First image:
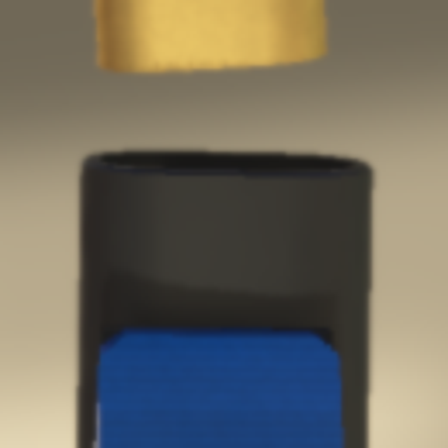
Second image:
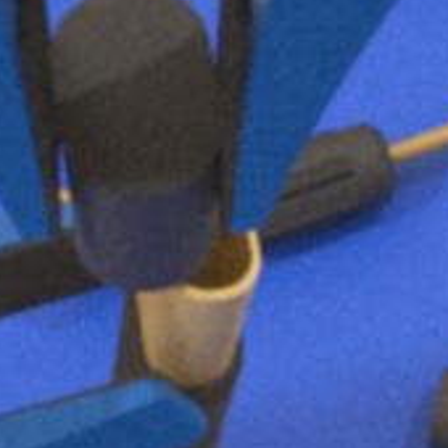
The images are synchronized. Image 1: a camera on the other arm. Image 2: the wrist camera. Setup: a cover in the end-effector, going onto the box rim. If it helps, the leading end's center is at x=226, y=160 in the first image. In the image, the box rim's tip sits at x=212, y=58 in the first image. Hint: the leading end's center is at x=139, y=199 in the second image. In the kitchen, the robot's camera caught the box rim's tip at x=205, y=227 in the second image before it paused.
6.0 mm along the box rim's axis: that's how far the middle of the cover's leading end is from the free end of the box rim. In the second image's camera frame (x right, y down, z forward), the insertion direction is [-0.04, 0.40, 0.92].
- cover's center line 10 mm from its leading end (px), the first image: x=223, y=309
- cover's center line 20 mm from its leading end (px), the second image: x=136, y=97
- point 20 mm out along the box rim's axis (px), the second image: x=229, y=116
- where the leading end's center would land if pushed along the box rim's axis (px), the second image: x=135, y=229
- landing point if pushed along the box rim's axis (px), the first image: x=220, y=72
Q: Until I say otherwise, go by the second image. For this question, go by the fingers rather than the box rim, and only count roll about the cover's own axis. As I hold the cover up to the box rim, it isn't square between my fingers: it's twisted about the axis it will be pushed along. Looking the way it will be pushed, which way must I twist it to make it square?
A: Clockwise
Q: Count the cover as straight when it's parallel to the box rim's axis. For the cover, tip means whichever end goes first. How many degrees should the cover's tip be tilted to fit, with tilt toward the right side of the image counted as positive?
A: -3.8°
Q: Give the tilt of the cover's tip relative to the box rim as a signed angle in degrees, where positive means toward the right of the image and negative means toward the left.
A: +3.8°
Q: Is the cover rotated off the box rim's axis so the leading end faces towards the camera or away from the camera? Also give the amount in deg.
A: away, 6.0°
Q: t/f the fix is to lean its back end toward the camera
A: false
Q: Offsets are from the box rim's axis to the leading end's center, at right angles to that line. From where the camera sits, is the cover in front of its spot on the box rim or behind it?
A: in front
